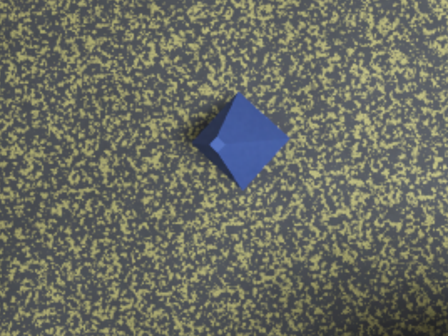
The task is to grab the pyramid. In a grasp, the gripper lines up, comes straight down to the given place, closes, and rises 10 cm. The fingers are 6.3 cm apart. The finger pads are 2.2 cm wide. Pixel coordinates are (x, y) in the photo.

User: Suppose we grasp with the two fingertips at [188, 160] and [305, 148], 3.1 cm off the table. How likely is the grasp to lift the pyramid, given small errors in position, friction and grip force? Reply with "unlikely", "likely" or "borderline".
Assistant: borderline
